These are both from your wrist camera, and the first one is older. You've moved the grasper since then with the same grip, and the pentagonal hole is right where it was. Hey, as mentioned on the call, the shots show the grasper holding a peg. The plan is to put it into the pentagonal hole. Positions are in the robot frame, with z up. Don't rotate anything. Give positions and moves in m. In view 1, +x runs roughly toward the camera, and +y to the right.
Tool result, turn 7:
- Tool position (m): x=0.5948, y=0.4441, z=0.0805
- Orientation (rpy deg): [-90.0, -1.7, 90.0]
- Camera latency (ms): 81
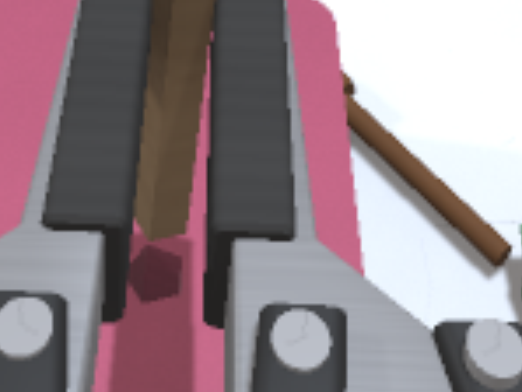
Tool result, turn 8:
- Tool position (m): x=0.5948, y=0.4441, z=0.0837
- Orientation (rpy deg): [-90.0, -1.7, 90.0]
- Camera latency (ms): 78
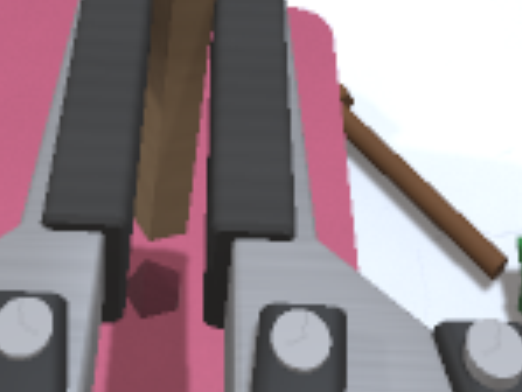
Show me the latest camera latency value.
78 ms
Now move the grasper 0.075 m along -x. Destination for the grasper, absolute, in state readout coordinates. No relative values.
x=0.5198, y=0.4441, z=0.0837
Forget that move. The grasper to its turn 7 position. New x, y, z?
x=0.5948, y=0.4441, z=0.0805
